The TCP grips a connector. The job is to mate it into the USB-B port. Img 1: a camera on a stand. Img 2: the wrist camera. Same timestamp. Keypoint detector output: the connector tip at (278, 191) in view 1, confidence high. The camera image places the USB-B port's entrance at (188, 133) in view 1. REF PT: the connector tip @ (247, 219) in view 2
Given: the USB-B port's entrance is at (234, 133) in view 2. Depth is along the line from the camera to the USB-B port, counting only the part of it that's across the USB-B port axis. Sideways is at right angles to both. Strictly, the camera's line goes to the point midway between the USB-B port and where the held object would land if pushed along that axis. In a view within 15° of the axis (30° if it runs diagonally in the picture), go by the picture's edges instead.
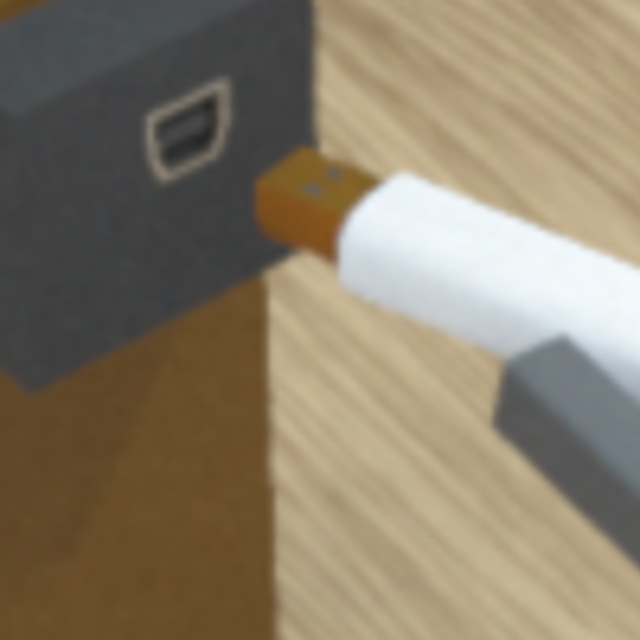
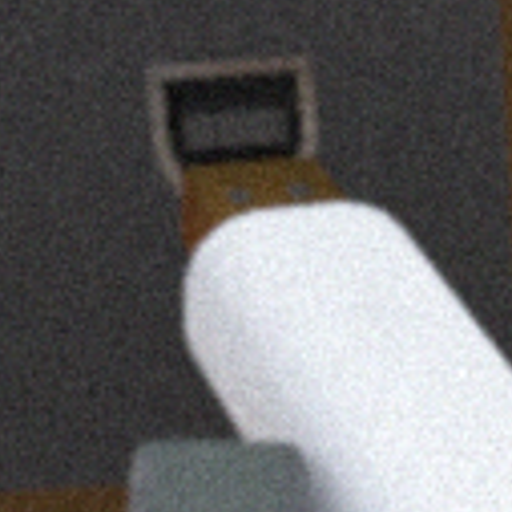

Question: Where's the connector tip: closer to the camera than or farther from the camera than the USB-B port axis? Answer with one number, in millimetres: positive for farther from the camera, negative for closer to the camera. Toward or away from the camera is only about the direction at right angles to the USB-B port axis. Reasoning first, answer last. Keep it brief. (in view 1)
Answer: View 1: leading end at (278, 191), USB-B port at (188, 133)
View 2: leading end at (247, 219), USB-B port at (234, 133)
Let g be the gap along the axis, d the offset away from view 1's camera, and s the offset downward in view 1
s ≈ -1.0 mm
In view 1 it looks 10.9 mm out along the axis: 0.77 g + 0.64 d = 10.9
In view 2 it looks 1.3 mm across the axis (right is positive): 0.73 d - 0.69 s = 1.3
Solving: g = 13.5 mm, d = 0.8 mm
So: 0.8

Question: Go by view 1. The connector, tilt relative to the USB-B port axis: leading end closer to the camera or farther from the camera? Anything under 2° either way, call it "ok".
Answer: Closer

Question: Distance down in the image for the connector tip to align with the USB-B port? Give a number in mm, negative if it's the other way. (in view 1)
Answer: 1.0

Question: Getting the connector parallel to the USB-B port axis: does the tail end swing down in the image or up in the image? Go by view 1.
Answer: Down

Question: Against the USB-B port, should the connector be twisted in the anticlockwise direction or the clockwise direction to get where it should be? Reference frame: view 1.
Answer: anticlockwise

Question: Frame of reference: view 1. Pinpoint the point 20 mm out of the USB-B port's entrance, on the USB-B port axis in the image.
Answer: (307, 227)

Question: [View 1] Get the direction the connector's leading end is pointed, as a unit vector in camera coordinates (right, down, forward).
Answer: [-0.86, -0.30, 0.42]

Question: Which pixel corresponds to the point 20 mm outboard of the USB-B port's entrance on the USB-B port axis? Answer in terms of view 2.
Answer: (221, 263)

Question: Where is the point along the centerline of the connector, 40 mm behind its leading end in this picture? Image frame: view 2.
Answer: (436, 495)

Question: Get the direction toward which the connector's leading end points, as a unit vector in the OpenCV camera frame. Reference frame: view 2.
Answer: [-0.26, -0.39, 0.88]

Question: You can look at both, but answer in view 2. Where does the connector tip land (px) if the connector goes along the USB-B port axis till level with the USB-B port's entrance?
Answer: (255, 133)

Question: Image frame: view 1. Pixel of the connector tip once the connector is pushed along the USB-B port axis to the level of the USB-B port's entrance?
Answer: (198, 129)

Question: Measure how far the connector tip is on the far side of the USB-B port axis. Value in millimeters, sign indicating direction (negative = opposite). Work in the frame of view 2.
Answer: -0.1
